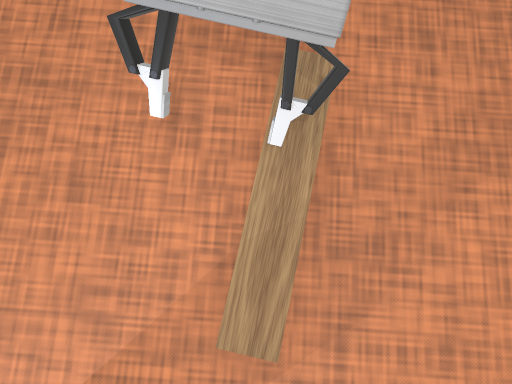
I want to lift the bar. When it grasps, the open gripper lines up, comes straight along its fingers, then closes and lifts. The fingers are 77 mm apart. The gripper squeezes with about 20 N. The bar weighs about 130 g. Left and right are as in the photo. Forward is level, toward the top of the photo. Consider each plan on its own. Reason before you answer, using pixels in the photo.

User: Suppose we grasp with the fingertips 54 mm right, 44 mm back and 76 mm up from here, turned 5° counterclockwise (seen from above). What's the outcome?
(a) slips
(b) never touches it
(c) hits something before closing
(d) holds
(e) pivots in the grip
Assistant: Open fingertips: (230, 142) and (391, 167)
Their height above the table: 109 mm
Way in: clear.
Between the pads: nothing. They close 107 mm to the side of it.
Answer: b

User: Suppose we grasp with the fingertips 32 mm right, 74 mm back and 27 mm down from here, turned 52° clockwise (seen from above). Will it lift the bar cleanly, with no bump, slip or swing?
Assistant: Open fingertips: (240, 188) and (281, 280)
Their height above the table: 6 mm
Way in: a finger hits the bar at (271, 166).
Answer: No.

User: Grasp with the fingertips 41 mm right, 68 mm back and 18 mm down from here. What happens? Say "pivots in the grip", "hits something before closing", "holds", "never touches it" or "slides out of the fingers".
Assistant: Open fingertips: (223, 211) and (323, 236)
Their height above the table: 14 mm
Way in: clear.
The fingers overlap it by 19 mm from their tips.
Width at the pads: 42 mm
Once gripped, the pads press on it head-on.
Weight: about 130 g
Center of mass: (280, 193)
The pads can hold that.
Answer: holds
